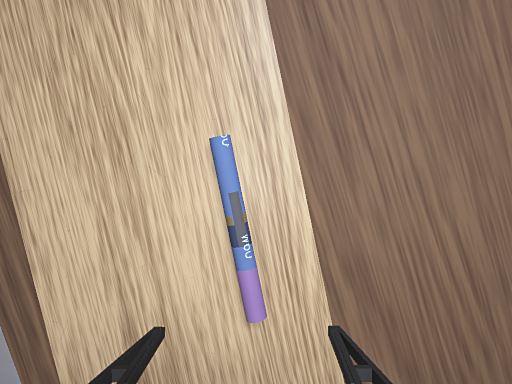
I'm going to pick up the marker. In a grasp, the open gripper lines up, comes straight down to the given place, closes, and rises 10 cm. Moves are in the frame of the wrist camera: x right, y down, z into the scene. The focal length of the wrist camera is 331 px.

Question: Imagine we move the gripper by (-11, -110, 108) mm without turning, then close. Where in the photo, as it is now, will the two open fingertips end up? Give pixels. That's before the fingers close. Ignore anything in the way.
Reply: (190, 122) and (281, 119)

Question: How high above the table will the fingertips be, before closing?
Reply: 8 mm

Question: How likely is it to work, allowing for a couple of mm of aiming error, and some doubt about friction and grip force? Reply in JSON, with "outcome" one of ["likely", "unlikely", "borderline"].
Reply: {"outcome": "unlikely"}

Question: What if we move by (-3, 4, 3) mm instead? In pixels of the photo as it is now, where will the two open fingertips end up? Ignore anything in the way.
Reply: (160, 338) and (319, 338)

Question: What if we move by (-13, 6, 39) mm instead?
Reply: (160, 311) and (286, 310)
